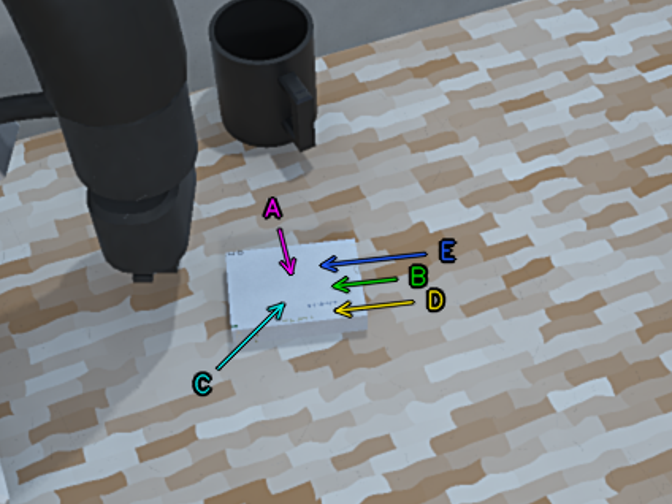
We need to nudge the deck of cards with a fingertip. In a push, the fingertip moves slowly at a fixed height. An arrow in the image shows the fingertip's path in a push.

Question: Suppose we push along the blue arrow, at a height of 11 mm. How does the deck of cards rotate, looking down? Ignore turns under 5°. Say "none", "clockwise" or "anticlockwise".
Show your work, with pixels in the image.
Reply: The push goes from [425, 254] to [322, 265].
In the image, it goes mostly left.
The center of mass is at [295, 290].
The push's line passes above the center of mass.
Pushing left, above the center of mass, turns it counterclockwise.
Answer: anticlockwise
